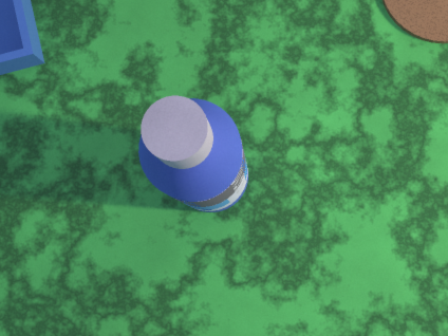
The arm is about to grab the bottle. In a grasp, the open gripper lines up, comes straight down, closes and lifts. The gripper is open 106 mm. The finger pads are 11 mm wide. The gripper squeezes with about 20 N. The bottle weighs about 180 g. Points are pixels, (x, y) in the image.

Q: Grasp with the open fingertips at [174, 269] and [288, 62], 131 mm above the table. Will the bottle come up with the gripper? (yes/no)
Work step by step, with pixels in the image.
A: Way in: clear.
Between the pads: nothing. They close 7 mm to the side of it.
Answer: no
